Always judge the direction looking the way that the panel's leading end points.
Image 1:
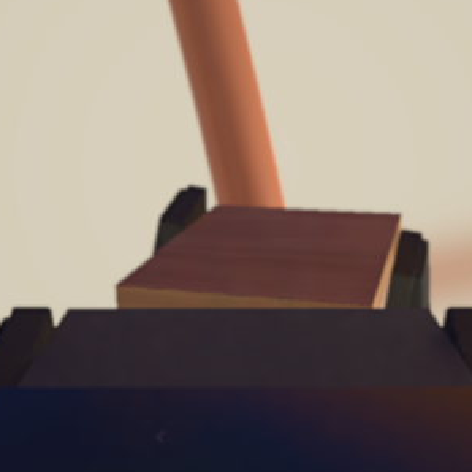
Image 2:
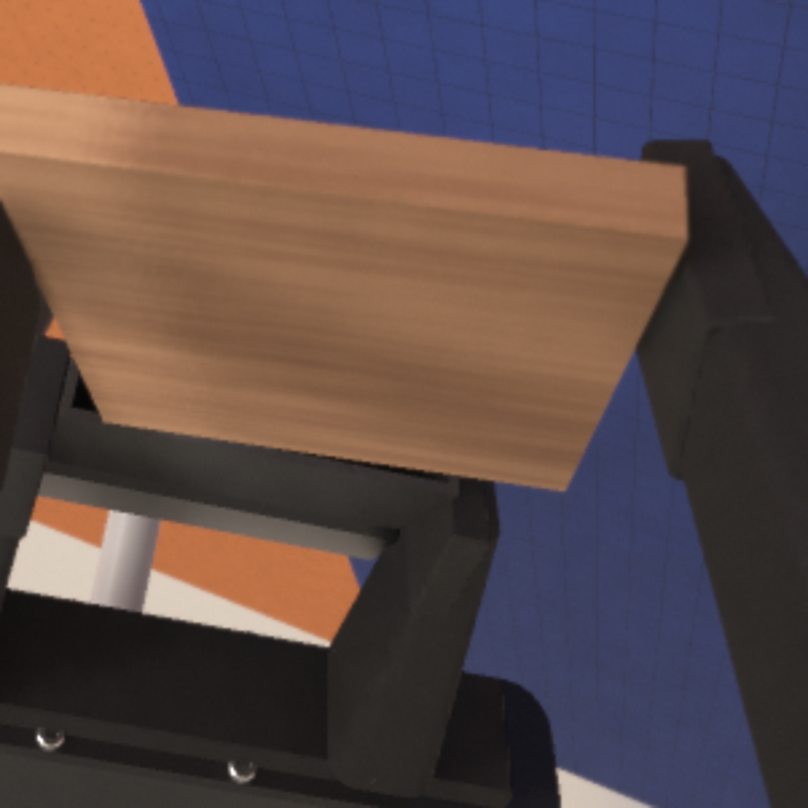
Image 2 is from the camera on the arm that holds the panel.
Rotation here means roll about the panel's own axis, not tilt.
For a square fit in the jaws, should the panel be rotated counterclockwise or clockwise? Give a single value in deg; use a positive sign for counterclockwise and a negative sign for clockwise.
9
